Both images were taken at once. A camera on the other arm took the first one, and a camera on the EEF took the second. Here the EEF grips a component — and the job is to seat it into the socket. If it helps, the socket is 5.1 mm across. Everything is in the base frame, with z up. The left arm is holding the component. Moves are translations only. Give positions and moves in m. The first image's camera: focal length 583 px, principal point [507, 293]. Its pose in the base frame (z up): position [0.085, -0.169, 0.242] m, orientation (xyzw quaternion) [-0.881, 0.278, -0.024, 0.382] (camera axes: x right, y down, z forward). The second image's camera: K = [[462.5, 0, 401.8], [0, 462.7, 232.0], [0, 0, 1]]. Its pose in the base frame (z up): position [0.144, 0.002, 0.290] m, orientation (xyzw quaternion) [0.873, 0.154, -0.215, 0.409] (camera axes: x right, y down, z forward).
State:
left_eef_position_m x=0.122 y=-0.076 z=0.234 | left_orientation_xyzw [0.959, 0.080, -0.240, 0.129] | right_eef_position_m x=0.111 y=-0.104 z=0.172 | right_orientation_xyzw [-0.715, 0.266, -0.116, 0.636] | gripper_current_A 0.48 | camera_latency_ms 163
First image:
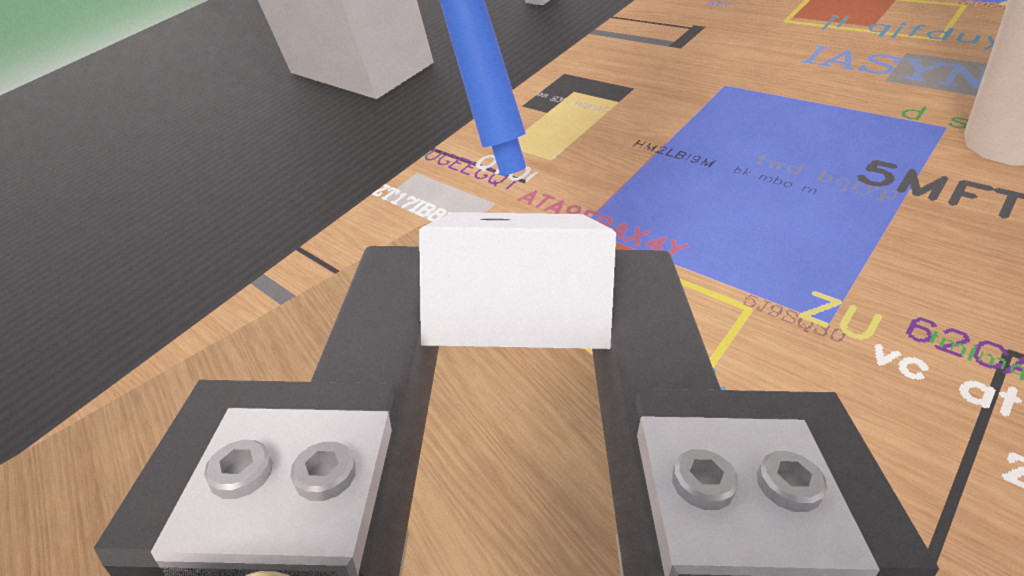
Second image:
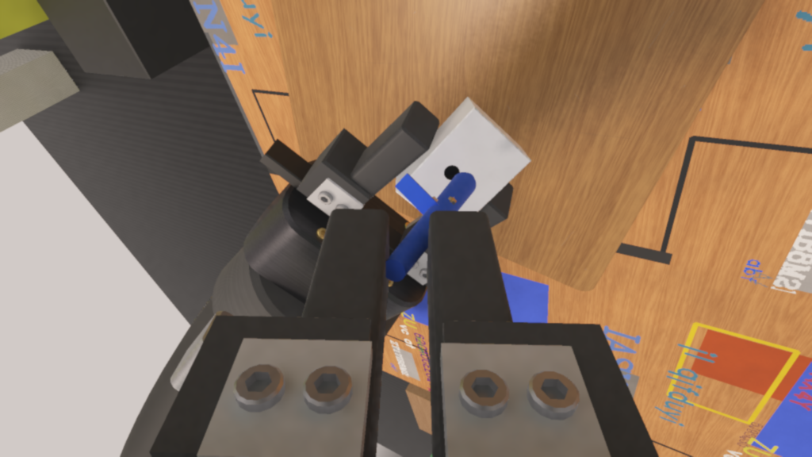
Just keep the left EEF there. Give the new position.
x=0.122 y=-0.076 z=0.234
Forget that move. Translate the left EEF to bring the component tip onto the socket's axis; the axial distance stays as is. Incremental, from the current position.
x=-0.003 y=-0.001 z=0.002
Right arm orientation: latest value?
[-0.715, 0.266, -0.116, 0.636]
